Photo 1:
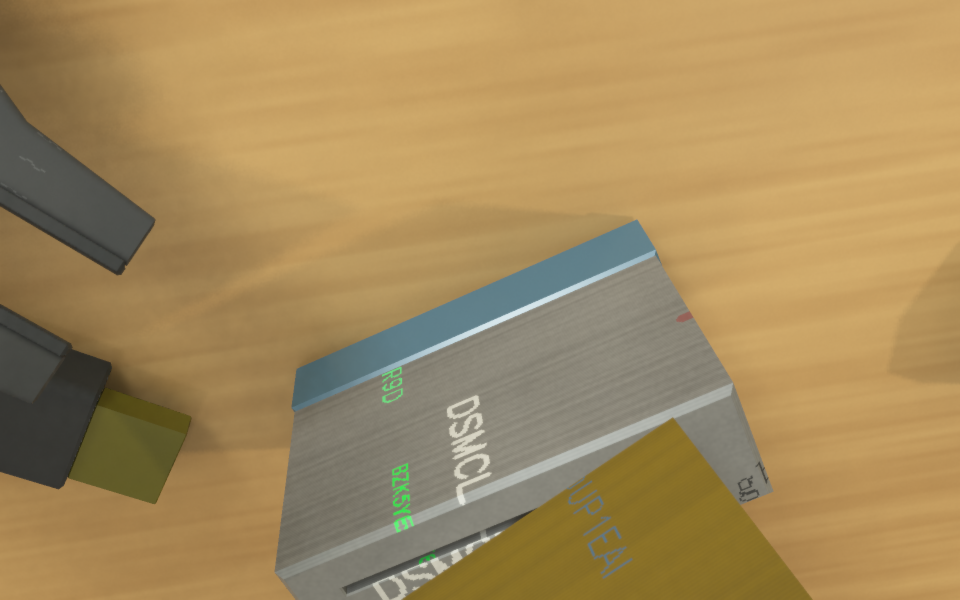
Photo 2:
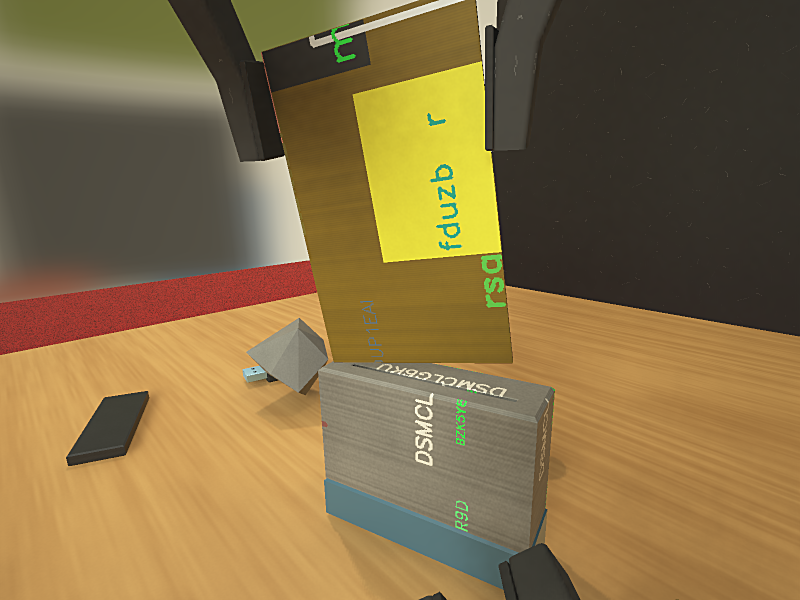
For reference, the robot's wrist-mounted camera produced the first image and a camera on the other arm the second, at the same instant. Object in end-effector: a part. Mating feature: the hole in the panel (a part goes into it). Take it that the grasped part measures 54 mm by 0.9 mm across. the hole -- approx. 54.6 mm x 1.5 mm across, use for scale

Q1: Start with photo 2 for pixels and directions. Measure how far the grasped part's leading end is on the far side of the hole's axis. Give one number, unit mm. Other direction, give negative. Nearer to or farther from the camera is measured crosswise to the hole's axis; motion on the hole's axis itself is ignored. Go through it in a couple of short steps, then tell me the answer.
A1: Photo 2: leading end at (416, 362), hole at (426, 380)
Photo 1: leading end at (504, 532), hole at (514, 522)
Let g be the gap along the axis, d the offset away from photo 2's camera, and s the offset to the right in photo 2
s ≈ -2.9 mm
In photo 2 it looks 5.1 mm out along the axis: 0.91 g + 0.42 d + 0.01 s = 5.1
In photo 1 it looks -1.5 mm across the axis (right is positive): 0.67 d - 0.74 s = -1.5
Solving: g = 8.1 mm, d = -5.4 mm
So: -5.4
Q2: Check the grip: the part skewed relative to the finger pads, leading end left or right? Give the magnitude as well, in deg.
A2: 7° right
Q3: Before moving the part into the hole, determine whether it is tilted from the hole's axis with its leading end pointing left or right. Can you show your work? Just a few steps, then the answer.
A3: Leading end at (416, 362)
50 mm back along its center line: (385, 182)
If it were straight, that would be at (414, 180)
The difference has a component of 29.2 px left
At about 3.94 px/mm, that's 29.2 / 3.94 = 7.4 mm
Its rear end leans asin(7.4 / 50) = 9° that way, so its leading end points right
So: right
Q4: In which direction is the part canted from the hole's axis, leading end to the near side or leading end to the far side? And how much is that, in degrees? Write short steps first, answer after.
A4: If it were straight, the part would be seen about 67° from end-on
It's seen about 65° from end-on
Its rear end leans 67 - 65 = 2° to the near side, so its leading end points to the far side
So: 2° to the far side
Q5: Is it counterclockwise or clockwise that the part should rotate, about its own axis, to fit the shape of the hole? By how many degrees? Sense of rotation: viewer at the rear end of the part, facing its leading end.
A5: 9° clockwise
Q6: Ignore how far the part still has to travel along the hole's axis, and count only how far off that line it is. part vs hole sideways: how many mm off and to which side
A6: 2.9 mm, left
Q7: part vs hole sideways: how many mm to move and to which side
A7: 2.9 mm, right
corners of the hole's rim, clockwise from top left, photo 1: (347, 586), (685, 448), (688, 456), (351, 593)
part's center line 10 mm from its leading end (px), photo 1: (519, 578)
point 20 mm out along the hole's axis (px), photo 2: (426, 317)
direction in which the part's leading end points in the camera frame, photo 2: [0.16, 0.94, 0.29]
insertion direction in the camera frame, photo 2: [0.02, 0.97, 0.26]
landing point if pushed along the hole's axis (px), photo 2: (416, 388)
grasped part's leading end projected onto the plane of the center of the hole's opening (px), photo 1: (497, 492)
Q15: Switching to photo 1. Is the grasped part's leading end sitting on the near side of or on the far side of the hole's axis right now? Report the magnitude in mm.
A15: 6.1 mm to the near side
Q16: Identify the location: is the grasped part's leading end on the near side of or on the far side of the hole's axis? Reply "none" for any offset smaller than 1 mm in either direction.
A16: near side
